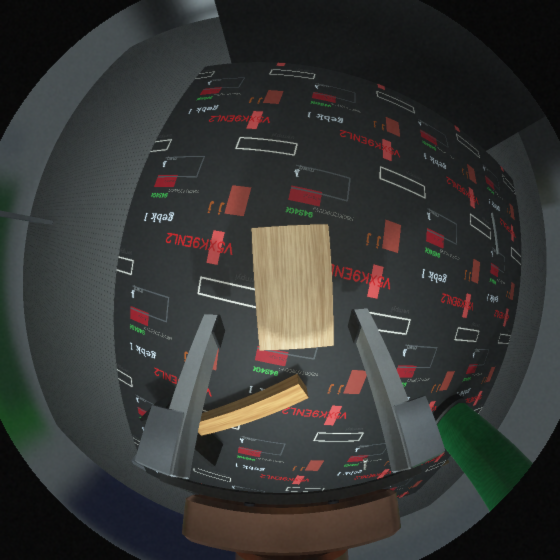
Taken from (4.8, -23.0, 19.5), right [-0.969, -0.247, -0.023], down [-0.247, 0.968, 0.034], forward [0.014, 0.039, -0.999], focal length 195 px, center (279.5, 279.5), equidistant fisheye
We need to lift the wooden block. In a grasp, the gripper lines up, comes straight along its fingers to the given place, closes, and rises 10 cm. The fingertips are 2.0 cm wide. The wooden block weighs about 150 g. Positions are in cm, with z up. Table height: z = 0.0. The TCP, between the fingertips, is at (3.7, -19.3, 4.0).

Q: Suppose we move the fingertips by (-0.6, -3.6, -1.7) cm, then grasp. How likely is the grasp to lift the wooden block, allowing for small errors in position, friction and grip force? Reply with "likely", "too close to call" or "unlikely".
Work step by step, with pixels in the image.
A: Open fingertips: (242, 282) and (359, 277)
Their height above the table: 2.4 cm
Way in: clear.
The fingers overlap it by 2.1 cm from their tips.
Width at the pads: 6.3 cm
Once gripped, the pads press on it head-on.
Weight: about 150 g
Center of mass: (293, 287)
The pads can hold that.
Answer: likely

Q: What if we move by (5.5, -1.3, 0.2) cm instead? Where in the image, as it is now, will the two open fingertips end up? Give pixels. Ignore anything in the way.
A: (170, 290) and (290, 287)

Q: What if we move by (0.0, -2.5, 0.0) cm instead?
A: (228, 294) and (357, 289)

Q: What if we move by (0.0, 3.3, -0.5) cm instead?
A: (218, 354) and (336, 351)

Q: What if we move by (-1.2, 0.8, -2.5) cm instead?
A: (240, 327) and (350, 322)

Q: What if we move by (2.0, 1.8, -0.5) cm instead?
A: (201, 332) and (320, 331)

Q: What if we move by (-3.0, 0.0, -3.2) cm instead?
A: (261, 322) and (365, 316)
